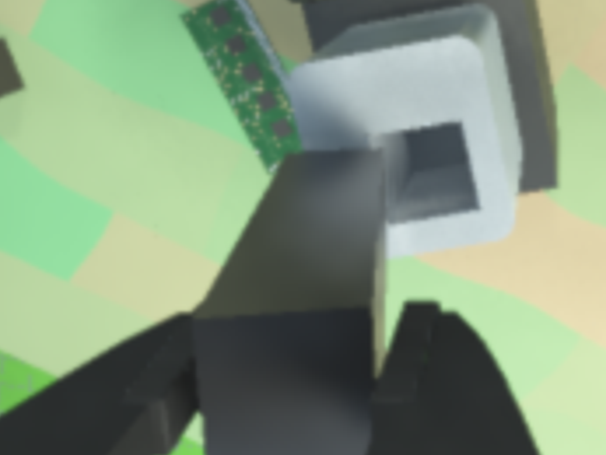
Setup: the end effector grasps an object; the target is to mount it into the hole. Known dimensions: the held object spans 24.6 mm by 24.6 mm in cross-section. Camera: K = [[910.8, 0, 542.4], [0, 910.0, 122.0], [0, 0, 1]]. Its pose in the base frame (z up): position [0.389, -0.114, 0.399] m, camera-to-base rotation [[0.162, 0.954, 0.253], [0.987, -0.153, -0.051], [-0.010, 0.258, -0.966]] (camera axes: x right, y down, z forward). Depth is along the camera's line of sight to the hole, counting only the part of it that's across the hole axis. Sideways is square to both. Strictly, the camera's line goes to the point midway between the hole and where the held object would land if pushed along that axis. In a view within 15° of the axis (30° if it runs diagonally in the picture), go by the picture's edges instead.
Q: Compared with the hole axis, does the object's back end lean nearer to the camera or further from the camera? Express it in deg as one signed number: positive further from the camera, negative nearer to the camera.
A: -9

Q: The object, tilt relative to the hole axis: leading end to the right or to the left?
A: Left

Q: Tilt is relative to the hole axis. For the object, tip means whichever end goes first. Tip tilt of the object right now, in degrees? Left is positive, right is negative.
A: +6°

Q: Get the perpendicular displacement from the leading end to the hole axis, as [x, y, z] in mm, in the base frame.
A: [-1.2, 22.7, 0.0]

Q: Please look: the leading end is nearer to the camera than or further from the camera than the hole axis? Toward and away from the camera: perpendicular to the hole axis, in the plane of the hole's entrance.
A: Further

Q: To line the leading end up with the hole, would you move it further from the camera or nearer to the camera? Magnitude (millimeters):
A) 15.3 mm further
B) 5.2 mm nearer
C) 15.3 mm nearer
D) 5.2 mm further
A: C

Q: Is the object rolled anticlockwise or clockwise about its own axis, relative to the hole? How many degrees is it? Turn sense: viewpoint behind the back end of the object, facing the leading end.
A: 10° clockwise

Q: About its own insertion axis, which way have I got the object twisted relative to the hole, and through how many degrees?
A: Clockwise, through 10 degrees.

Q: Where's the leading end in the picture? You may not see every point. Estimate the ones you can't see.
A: [338, 195]

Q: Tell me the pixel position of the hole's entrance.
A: [424, 173]

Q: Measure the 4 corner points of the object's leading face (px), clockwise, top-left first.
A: [286, 152], [383, 147], [387, 237], [292, 243]

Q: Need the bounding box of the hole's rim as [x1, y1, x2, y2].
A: [367, 120, 479, 224]

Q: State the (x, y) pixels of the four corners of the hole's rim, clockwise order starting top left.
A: [367, 136], [460, 120], [479, 209], [388, 224]

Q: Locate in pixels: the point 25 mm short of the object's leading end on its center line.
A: [331, 222]

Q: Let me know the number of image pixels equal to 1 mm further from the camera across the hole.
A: 3.6

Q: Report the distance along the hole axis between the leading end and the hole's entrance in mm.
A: Unclear from this far: probably 0 to 12 mm. A closer look would settle it.

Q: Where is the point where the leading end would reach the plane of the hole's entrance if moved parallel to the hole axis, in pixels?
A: [341, 190]

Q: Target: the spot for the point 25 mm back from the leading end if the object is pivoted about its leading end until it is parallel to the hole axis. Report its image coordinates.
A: [313, 231]

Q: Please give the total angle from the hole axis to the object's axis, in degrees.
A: 11
